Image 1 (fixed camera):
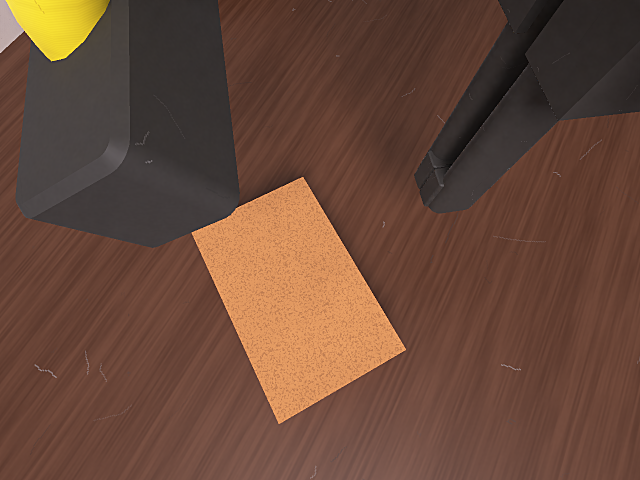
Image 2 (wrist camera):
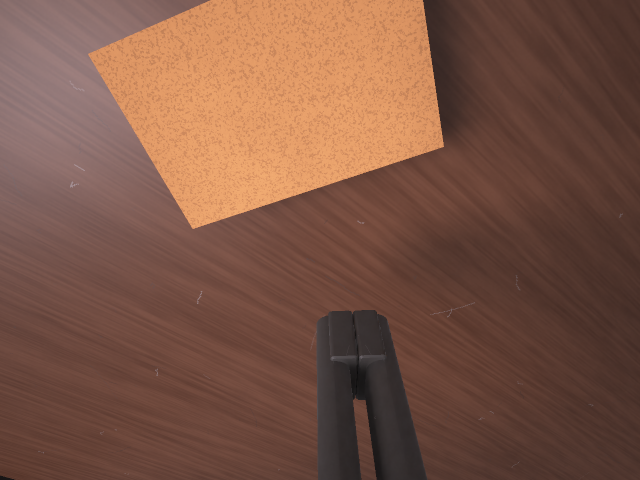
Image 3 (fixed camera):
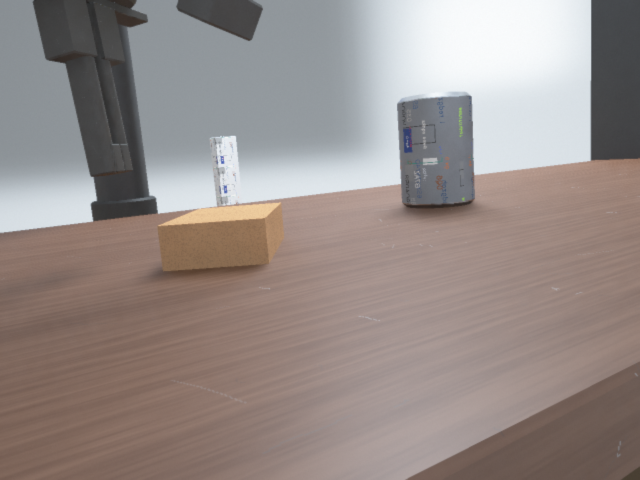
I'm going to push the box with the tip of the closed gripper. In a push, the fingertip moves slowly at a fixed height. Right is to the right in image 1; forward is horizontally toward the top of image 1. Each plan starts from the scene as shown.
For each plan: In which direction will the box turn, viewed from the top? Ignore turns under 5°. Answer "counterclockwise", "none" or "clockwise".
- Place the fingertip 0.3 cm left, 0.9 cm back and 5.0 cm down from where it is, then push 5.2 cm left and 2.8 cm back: clockwise
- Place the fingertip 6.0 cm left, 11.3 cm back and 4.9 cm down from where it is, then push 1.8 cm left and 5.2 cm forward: clockwise
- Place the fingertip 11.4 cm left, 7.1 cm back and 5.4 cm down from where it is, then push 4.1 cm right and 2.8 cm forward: none
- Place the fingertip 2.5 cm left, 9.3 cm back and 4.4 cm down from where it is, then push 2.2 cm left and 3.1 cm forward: none
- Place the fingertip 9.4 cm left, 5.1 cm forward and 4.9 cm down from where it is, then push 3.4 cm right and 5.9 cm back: clockwise
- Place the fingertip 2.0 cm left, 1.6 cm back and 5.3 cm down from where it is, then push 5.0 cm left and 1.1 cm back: counterclockwise
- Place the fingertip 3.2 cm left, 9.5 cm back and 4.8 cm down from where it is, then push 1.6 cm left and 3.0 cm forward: none
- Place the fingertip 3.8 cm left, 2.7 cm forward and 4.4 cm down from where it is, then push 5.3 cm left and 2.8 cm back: counterclockwise
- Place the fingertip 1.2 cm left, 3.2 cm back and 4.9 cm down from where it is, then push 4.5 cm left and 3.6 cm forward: counterclockwise
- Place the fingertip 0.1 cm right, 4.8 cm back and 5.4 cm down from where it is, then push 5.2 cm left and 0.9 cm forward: clockwise
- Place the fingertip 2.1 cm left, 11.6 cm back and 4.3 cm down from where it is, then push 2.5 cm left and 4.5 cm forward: none
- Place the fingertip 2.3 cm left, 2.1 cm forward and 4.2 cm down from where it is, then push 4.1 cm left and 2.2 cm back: counterclockwise
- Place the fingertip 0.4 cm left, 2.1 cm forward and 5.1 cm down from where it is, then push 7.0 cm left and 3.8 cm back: counterclockwise
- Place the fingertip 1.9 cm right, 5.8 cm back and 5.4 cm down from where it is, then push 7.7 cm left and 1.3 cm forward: clockwise
